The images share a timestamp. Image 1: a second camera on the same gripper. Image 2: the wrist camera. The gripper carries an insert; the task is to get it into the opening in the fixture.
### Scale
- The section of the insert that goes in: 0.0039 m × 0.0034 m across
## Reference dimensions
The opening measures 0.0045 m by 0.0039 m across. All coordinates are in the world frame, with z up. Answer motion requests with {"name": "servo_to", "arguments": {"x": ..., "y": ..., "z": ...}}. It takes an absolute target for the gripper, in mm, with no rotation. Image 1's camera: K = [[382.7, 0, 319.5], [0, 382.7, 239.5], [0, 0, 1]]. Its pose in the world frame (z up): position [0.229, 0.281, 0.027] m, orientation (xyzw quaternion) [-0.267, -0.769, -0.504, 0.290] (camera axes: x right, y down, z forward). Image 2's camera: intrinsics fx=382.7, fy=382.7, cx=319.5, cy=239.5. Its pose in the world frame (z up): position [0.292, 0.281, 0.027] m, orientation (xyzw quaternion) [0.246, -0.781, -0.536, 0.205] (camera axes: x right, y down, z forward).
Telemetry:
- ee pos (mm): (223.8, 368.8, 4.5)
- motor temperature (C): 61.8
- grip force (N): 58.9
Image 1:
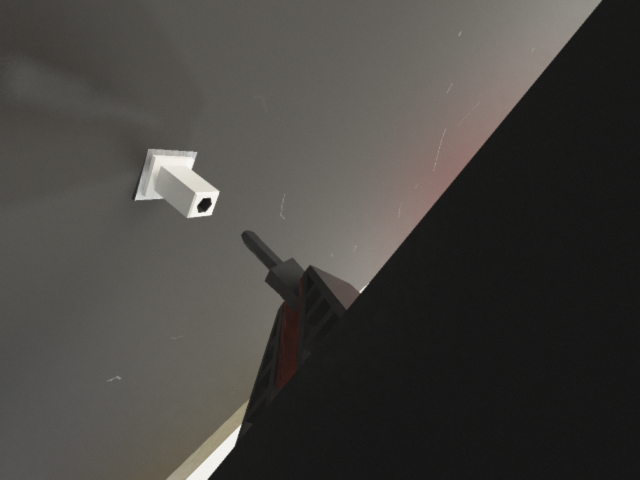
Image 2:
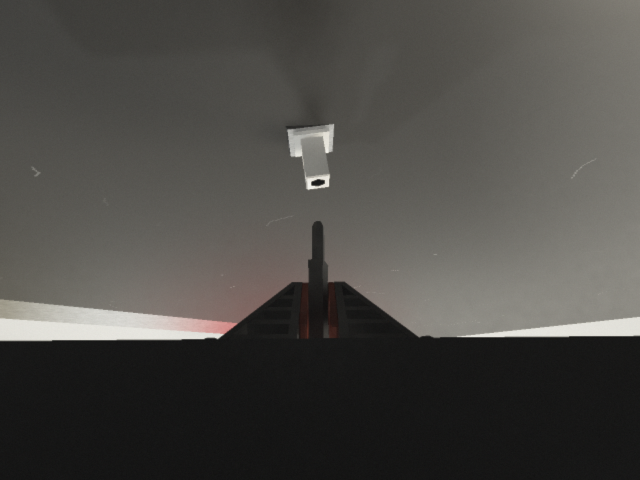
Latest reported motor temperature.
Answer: 61.8 C

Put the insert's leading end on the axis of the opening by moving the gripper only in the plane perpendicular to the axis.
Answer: {"name": "servo_to", "arguments": {"x": 224.9, "y": 364.7, "z": 4.4}}

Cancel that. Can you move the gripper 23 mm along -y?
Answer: {"name": "servo_to", "arguments": {"x": 223.8, "y": 345.8, "z": 4.5}}
